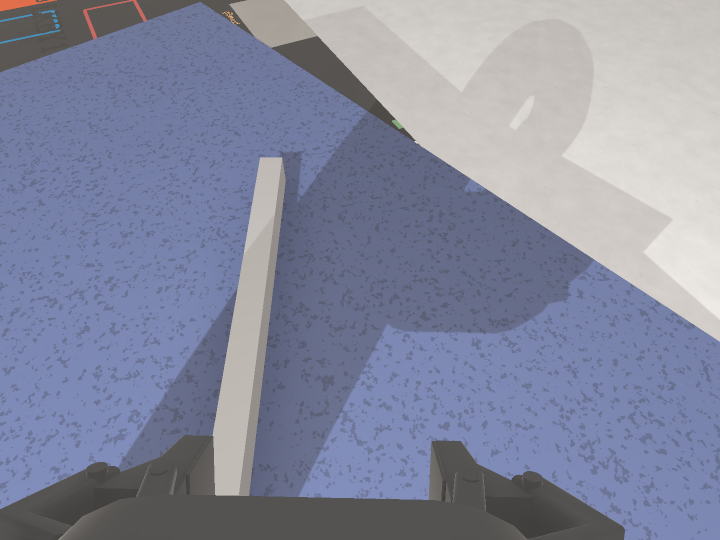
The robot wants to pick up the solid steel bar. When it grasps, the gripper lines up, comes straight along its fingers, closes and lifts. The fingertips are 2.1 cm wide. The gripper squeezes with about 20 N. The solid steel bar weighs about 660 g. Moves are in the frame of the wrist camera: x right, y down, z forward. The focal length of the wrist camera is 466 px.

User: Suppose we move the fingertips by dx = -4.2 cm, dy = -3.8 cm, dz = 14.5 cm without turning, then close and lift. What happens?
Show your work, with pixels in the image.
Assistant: Open fingertips: (220, 303) and (324, 305)
Their height above the table: 1.0 cm
Way in: clear.
The fingers overlap it by 2.8 cm from their tips.
Width at the pads: 1.6 cm
Once gripped, the pads press on it head-on.
Weight: about 660 g
Center of mass: (254, 298)
The pads can hold that.
Answer: It's held firmly, and lifts cleanly.

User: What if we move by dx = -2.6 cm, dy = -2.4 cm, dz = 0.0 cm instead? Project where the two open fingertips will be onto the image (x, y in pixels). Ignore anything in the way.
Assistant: (126, 387) and (341, 391)

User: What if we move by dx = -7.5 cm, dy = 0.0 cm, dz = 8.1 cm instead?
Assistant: (107, 395) and (242, 398)

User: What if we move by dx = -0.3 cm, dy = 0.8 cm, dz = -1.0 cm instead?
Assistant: (193, 514) and (425, 519)

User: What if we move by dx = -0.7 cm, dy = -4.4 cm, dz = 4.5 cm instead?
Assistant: (231, 306) and (393, 310)

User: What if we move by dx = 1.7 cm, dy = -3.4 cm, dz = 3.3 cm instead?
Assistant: (289, 336) and (462, 339)

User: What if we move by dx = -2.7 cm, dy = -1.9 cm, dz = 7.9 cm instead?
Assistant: (209, 356) and (346, 359)

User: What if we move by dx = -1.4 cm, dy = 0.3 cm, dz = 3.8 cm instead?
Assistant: (208, 432) and (376, 436)
